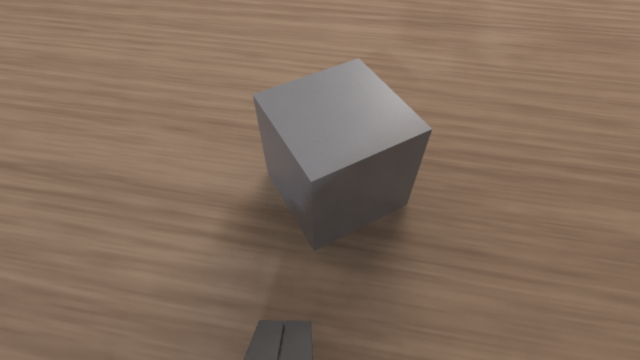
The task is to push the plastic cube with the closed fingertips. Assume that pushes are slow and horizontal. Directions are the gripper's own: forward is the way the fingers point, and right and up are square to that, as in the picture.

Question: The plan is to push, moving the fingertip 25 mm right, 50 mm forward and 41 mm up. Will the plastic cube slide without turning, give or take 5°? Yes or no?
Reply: No
